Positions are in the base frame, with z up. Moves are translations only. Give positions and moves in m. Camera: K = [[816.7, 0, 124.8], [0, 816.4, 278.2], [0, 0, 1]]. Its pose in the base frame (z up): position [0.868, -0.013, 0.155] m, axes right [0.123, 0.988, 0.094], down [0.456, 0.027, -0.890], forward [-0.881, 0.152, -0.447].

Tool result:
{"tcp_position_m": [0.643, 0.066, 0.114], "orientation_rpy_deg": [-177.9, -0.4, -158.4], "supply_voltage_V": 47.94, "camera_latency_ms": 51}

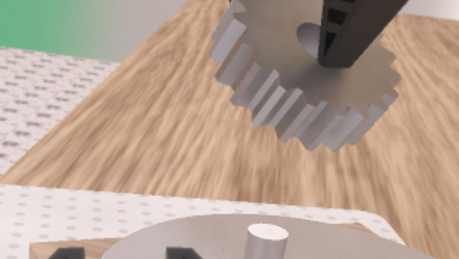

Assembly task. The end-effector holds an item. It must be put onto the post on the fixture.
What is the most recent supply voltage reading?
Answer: 47.94 V

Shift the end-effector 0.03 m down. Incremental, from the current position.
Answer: [0.000, 0.000, -0.030]
